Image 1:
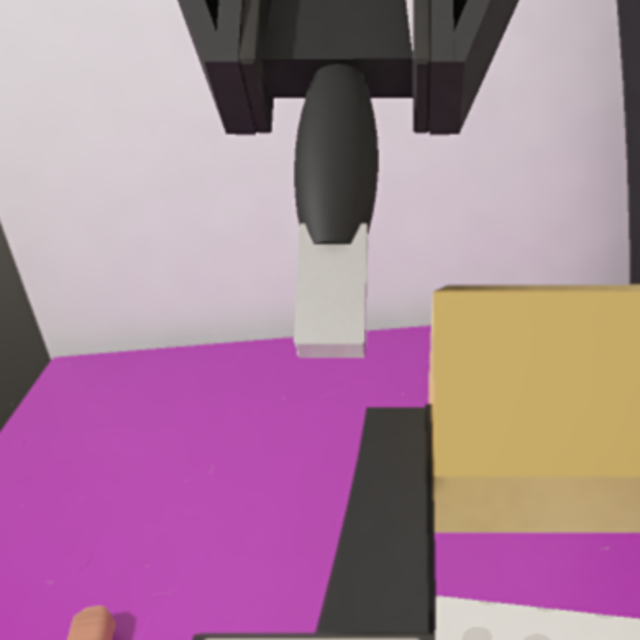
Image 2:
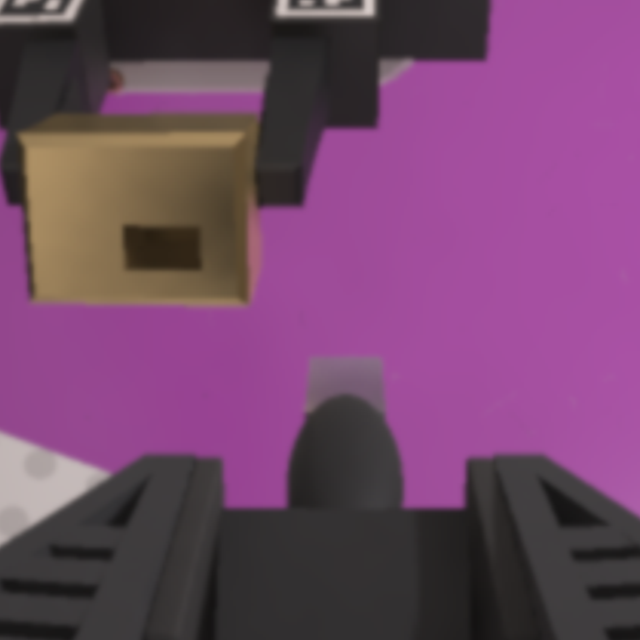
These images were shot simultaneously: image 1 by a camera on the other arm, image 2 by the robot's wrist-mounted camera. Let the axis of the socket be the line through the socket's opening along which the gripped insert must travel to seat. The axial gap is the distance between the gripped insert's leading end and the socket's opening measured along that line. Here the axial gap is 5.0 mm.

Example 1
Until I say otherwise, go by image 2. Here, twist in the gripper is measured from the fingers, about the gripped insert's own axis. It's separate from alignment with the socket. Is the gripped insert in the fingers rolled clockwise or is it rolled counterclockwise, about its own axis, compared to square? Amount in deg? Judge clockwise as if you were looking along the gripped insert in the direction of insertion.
0°

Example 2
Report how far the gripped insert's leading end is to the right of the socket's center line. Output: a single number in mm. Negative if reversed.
+26.5

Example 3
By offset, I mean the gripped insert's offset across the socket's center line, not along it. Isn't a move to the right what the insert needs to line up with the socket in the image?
No

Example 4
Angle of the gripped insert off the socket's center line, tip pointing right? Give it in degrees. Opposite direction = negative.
0

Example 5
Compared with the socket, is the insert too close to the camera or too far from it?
Too far

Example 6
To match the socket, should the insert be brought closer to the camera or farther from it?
Closer

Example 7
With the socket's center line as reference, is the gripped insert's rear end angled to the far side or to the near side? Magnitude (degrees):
0°
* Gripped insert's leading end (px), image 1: [330, 351]
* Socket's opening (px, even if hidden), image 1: [528, 339]
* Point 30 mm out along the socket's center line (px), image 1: [517, 115]
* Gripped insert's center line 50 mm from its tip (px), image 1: [340, 35]
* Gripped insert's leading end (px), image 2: [345, 373]
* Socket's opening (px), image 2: [161, 248]
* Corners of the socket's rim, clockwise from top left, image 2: [121, 225], [200, 225], [201, 270], [124, 270]
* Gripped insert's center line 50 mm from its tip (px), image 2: [343, 600]
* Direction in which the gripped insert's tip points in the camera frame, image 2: [0.00, -0.20, 0.98]
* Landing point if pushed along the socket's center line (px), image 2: [346, 359]
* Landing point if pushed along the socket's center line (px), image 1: [329, 387]
